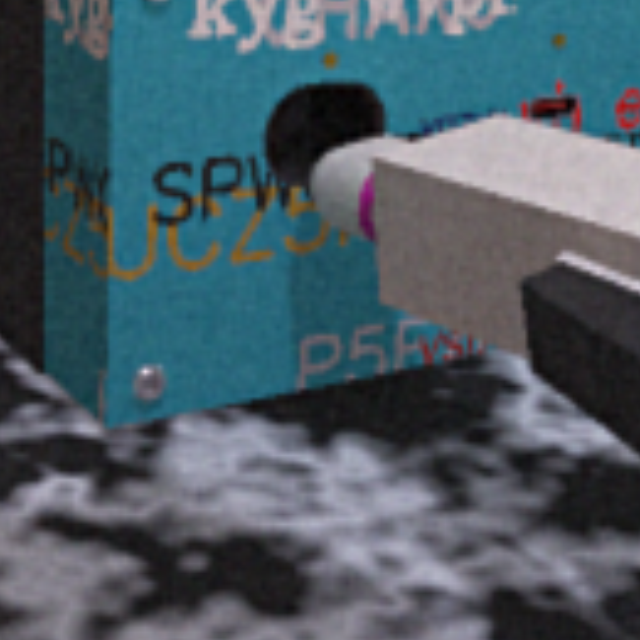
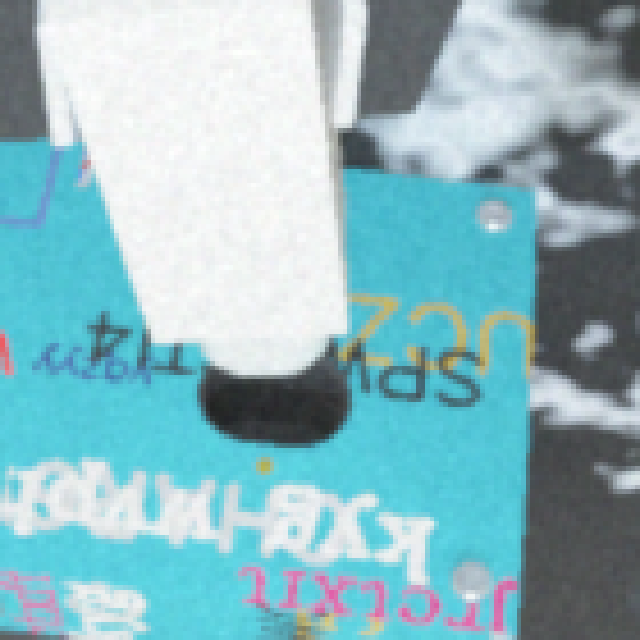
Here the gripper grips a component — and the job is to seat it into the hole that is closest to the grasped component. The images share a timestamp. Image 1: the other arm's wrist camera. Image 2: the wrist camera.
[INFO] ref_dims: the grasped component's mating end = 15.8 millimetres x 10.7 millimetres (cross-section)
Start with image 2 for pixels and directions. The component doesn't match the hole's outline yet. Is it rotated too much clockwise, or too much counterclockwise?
It's rotated too much counterclockwise.

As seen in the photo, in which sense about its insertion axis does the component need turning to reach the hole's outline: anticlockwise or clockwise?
clockwise

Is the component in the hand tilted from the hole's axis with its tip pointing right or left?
Right

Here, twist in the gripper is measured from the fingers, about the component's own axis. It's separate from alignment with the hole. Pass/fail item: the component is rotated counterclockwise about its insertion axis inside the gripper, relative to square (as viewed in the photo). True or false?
False

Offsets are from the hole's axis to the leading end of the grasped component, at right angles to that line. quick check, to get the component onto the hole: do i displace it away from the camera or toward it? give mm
toward the camera, 5.2 mm

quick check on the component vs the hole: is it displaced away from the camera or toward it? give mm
away from the camera, 5.2 mm

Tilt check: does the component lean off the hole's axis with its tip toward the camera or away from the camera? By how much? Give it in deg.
Away, 2°

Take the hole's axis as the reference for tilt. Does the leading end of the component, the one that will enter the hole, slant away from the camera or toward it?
away

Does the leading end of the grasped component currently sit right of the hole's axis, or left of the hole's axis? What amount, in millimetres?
Left, 1.1 mm

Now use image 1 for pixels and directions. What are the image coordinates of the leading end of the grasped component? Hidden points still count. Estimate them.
[349, 177]

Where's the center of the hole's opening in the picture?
[326, 133]

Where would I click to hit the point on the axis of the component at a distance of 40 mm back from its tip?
[582, 252]

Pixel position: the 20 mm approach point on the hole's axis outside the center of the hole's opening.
[418, 175]

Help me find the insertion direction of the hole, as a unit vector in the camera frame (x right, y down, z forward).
[-0.44, -0.27, 0.86]

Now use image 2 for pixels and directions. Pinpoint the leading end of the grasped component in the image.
[267, 342]

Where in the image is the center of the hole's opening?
[275, 395]

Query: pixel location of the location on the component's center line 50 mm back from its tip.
[210, 75]

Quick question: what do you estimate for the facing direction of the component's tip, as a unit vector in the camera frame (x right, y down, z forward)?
[0.14, 0.47, 0.87]

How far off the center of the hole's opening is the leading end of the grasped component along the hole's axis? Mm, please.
3.4 mm

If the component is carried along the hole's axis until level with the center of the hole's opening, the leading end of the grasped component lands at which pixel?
[266, 357]

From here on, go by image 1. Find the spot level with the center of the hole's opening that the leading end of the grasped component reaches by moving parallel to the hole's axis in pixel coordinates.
[334, 170]
